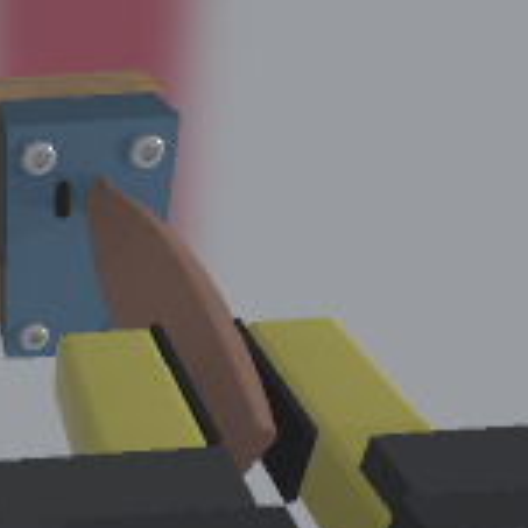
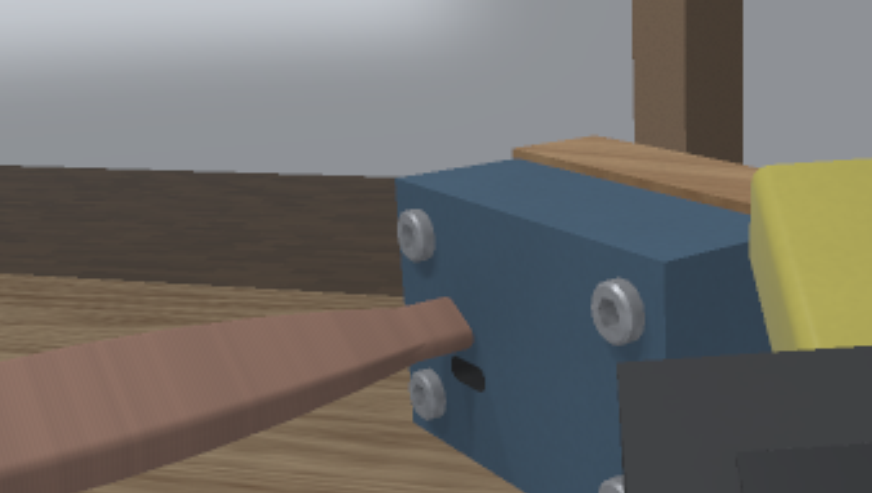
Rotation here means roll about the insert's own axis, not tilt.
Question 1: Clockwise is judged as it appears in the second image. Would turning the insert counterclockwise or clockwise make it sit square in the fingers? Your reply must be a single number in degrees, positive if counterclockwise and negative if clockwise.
28
